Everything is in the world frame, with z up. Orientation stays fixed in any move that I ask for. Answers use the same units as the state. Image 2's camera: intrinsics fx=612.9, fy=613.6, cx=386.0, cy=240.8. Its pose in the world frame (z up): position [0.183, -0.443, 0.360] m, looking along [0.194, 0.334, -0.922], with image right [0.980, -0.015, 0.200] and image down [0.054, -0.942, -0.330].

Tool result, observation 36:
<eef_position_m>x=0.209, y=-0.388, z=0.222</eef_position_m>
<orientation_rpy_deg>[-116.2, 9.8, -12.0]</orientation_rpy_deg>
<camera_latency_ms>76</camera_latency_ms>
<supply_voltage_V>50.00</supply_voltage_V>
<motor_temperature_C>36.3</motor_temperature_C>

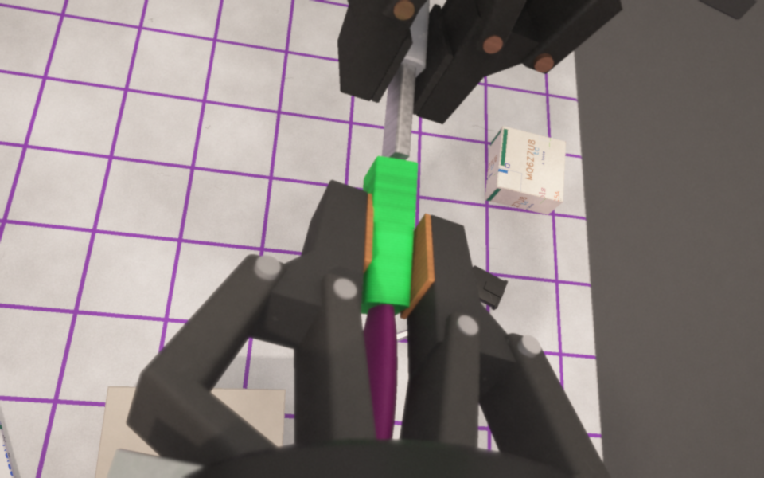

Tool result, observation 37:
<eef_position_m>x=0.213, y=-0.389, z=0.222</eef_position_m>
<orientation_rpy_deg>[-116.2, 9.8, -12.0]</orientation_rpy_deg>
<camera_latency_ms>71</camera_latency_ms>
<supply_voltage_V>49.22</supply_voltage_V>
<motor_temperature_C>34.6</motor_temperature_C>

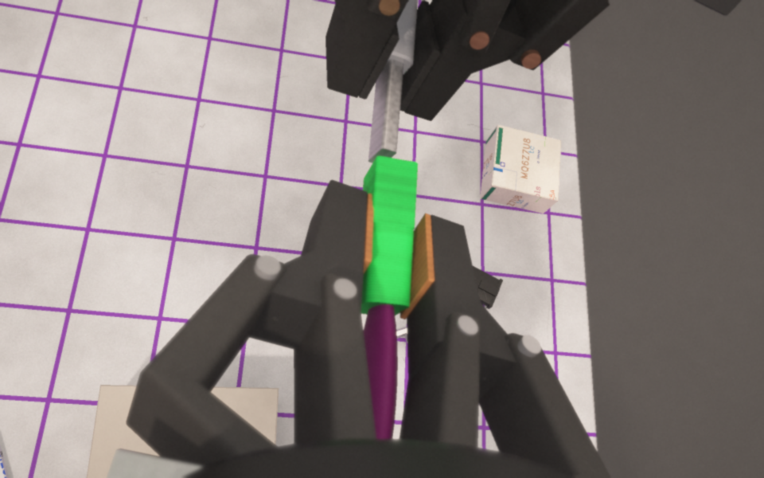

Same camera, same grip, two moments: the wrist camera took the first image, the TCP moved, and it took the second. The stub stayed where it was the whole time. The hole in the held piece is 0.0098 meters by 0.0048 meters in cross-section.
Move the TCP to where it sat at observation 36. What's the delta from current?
x=-0.004, y=0.001, z=0.000
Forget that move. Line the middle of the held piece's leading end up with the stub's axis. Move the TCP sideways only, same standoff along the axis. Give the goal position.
x=0.211, y=-0.389, z=0.223
